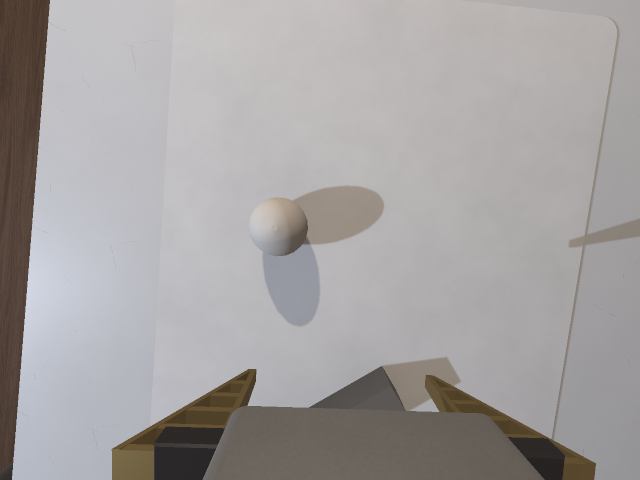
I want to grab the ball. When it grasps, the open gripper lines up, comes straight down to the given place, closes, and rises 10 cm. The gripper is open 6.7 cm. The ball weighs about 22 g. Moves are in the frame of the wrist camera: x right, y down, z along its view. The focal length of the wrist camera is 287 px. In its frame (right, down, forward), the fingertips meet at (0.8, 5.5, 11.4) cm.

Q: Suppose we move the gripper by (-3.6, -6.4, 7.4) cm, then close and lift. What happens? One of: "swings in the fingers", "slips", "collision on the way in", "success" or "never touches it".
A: slips

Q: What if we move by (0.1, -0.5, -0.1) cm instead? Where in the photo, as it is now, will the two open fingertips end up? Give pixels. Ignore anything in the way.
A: (258, 364) and (428, 369)

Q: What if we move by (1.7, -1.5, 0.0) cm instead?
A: (299, 338) and (468, 344)

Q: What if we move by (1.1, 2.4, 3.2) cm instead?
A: (292, 391) and (424, 396)

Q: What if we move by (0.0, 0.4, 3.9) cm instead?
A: (273, 348) and (399, 352)
